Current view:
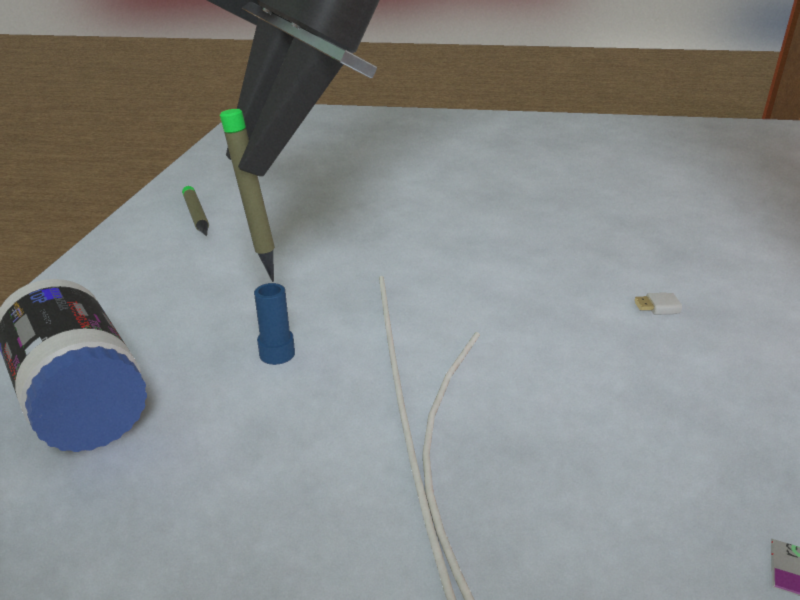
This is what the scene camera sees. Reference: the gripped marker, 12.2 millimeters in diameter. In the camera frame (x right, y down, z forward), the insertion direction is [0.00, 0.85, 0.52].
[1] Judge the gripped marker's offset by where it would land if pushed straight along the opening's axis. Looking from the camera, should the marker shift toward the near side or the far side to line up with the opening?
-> Near side
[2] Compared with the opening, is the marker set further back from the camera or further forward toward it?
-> Further back
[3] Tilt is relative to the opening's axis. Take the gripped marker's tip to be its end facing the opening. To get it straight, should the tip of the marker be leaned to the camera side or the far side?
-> Lean it 3° to the far side.
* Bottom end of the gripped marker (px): (272, 281)
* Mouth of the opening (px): (269, 290)
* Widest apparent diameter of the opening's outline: 22 px
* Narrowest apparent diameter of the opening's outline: 11 px
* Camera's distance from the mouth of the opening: 42.7 cm
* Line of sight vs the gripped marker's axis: 64°
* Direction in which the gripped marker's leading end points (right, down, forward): [0.13, 0.86, 0.49]
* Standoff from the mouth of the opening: 1.5 mm
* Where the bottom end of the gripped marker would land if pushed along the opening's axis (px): (273, 283)
